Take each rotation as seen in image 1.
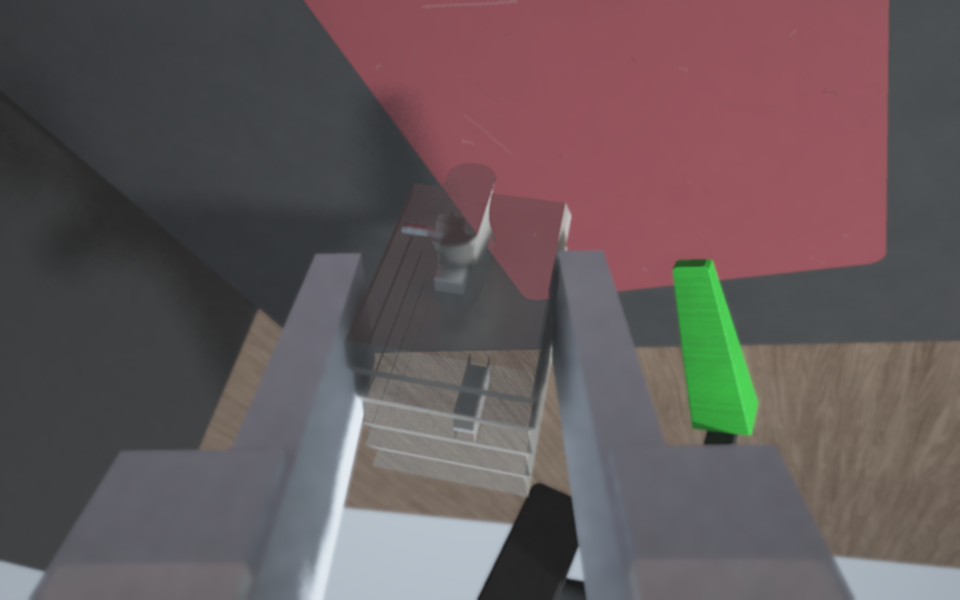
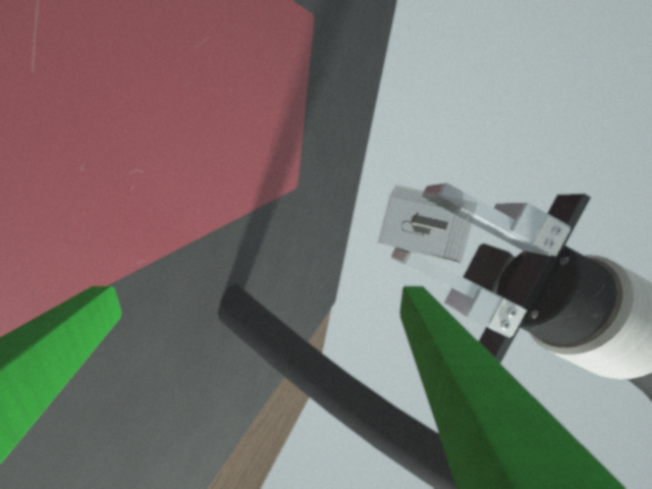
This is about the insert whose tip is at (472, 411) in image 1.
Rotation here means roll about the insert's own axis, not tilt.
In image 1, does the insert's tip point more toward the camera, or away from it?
Away

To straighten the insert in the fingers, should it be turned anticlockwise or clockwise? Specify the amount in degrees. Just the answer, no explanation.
Anticlockwise, 12.4 deg
